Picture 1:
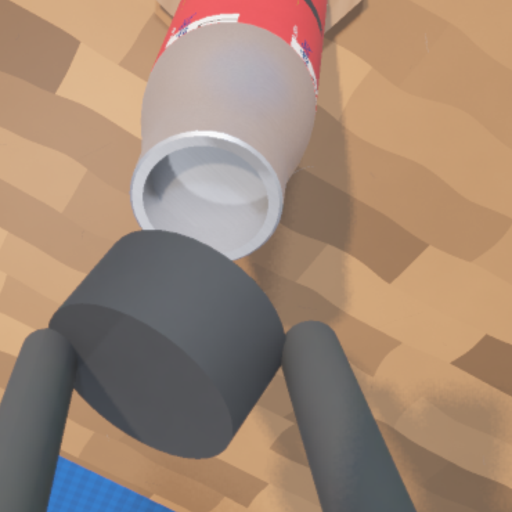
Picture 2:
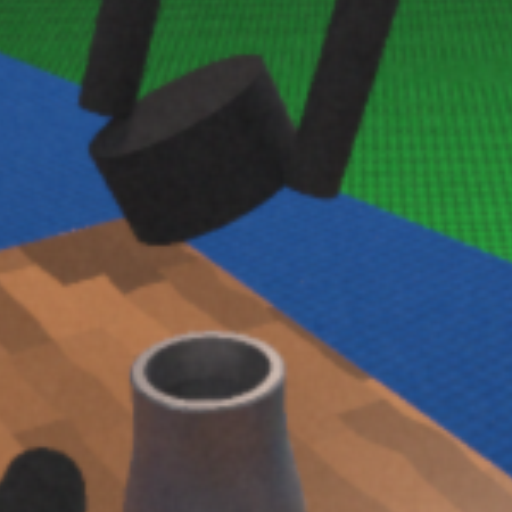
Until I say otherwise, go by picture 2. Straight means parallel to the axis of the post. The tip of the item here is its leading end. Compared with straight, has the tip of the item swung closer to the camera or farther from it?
closer
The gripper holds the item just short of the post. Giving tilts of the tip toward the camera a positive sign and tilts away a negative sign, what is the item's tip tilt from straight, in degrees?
+3°
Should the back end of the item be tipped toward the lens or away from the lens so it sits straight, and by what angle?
Toward the lens, 3°
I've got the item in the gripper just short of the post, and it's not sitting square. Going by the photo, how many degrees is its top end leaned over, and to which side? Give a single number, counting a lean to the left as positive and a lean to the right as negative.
24°
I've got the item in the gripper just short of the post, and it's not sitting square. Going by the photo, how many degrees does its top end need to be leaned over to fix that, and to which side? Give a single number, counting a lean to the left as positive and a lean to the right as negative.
-24°
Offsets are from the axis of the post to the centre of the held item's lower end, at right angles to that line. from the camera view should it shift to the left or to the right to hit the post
to the left
